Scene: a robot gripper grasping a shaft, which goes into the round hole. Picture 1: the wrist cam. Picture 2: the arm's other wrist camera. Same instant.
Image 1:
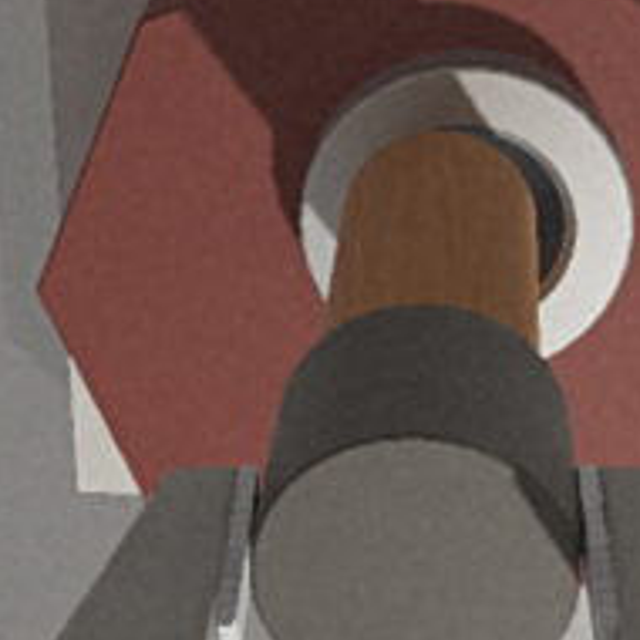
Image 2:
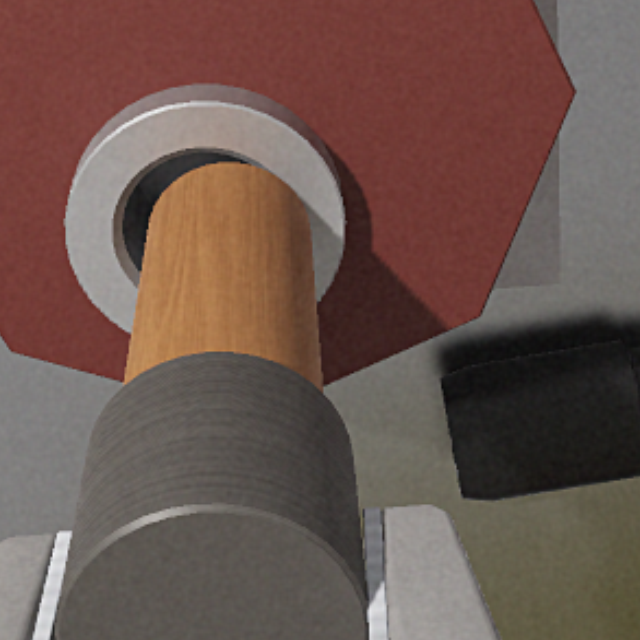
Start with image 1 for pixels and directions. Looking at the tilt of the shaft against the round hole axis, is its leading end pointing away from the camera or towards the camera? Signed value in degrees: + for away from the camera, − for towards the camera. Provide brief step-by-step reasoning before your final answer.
Leading end at (438, 223)
50 mm back along its center line: (424, 427)
If it were straight, that would be at (421, 426)
The difference has a component of 0.0 px towards the camera
At about 8.94 px/mm, that's 0.0 / 8.94 = 0.0 mm
Its rear end leans asin(0.0 / 50) = 0° that way
So: 0

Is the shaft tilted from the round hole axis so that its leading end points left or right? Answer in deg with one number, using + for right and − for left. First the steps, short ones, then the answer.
Leading end at (438, 223)
50 mm back along its center line: (424, 427)
If it were straight, that would be at (421, 426)
The difference has a component of 3.1 px right
At about 10.22 px/mm, that's 3.1 / 10.22 = 0.3 mm
Its rear end leans asin(0.3 / 50) = 0° that way
So: 0
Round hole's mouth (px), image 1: (466, 230)
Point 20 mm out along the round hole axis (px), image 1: (462, 302)
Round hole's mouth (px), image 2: (205, 232)
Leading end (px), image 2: (229, 237)
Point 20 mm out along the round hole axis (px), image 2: (201, 305)
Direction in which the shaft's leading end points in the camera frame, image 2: [-0.02, -0.31, 0.95]
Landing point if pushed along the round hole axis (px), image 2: (229, 236)
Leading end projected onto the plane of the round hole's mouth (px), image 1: (438, 222)
